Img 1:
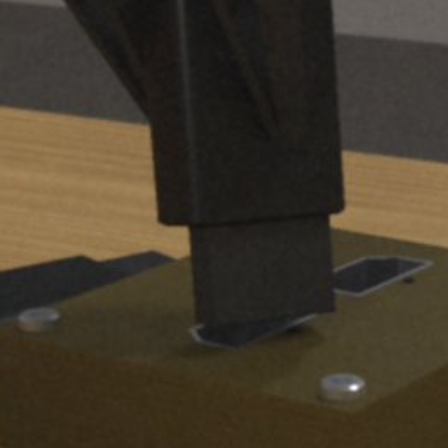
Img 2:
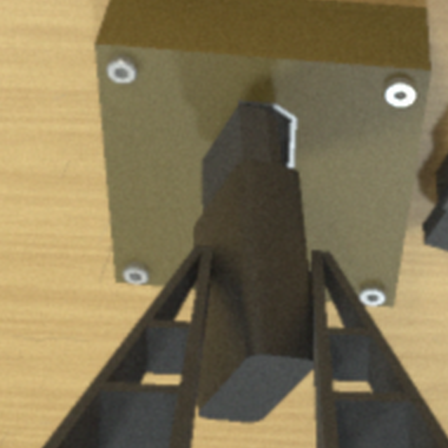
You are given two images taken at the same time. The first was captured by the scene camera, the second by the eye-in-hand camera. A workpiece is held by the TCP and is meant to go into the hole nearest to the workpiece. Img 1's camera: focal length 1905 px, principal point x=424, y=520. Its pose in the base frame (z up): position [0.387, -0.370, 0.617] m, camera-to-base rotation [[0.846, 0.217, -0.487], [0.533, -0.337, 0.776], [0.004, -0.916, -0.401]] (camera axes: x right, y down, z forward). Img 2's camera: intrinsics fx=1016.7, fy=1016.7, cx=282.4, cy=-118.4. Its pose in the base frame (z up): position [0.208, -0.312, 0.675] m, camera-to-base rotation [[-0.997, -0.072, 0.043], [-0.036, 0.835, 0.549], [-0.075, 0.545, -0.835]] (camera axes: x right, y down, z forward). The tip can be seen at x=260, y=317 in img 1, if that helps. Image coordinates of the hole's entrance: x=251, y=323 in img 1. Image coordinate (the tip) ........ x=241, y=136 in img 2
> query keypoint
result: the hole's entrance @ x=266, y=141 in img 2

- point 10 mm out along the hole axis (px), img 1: x=249, y=259
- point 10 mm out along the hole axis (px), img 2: x=261, y=179
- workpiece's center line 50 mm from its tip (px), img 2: x=255, y=388
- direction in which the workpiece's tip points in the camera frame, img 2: [-0.08, -0.66, 0.75]
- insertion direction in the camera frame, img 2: [0.08, -0.55, 0.83]
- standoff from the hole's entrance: 3 mm
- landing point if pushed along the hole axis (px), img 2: x=243, y=126
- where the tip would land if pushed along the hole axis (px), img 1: x=260, y=336
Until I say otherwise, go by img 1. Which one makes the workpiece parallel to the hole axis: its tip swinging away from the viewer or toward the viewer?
away
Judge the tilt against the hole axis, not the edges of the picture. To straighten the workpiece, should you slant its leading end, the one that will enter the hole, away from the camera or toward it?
away
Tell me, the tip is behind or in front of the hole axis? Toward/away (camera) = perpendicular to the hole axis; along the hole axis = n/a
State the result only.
in front
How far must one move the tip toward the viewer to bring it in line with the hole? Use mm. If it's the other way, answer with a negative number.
-6
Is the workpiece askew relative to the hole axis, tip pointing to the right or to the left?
right
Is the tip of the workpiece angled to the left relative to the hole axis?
no
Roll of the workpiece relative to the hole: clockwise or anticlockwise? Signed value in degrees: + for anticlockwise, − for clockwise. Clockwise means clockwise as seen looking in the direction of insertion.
-22
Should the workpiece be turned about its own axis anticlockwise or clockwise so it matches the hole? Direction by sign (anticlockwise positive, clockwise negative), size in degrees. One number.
22
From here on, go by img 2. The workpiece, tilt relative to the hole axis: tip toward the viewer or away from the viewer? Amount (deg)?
toward, 7°
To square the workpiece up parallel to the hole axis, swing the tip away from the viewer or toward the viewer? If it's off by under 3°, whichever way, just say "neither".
away
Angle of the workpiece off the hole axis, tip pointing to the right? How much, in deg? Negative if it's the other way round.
-9
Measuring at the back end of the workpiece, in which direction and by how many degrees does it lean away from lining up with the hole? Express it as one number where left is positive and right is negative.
-9°
